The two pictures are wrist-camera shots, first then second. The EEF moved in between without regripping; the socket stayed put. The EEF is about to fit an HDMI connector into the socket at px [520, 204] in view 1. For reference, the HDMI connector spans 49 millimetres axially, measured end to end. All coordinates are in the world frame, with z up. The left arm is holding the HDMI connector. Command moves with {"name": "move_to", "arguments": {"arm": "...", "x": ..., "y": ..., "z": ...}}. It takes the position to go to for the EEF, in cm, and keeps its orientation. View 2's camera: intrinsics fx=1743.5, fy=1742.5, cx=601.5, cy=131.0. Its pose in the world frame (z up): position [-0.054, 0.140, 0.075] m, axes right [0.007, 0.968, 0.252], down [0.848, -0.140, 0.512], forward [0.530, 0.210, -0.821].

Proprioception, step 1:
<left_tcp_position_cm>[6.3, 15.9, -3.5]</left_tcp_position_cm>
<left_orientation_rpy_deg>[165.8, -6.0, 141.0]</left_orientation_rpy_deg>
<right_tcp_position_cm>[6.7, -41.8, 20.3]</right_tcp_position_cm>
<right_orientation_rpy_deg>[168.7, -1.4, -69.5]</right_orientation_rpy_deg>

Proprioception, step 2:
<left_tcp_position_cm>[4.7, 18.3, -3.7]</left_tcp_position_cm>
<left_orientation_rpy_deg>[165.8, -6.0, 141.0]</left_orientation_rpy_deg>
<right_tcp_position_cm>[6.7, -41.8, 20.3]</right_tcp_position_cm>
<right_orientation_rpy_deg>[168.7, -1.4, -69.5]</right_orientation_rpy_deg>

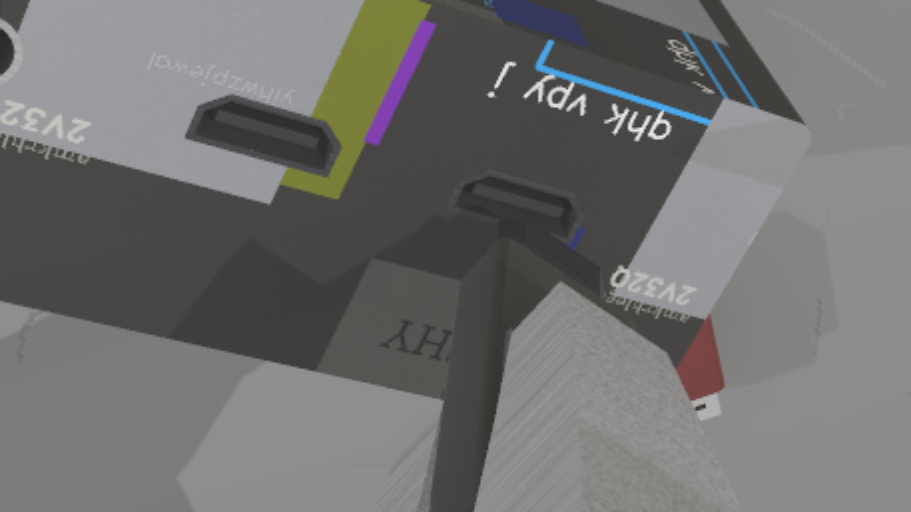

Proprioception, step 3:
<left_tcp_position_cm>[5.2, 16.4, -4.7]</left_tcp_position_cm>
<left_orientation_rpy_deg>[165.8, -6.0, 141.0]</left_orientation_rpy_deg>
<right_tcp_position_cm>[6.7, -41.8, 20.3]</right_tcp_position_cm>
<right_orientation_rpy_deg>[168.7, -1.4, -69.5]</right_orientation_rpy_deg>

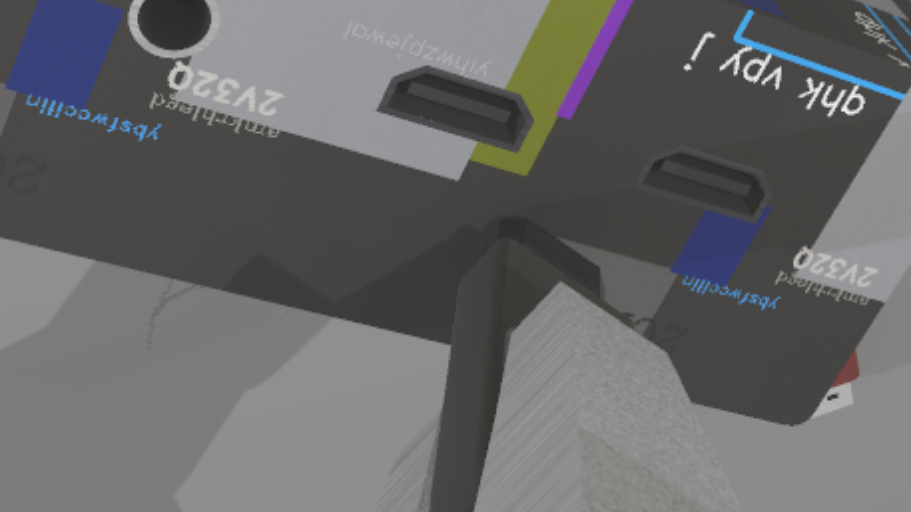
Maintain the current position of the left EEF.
{"name": "move_to", "arguments": {"arm": "left", "x": 5.2, "y": 16.4, "z": -4.7}}
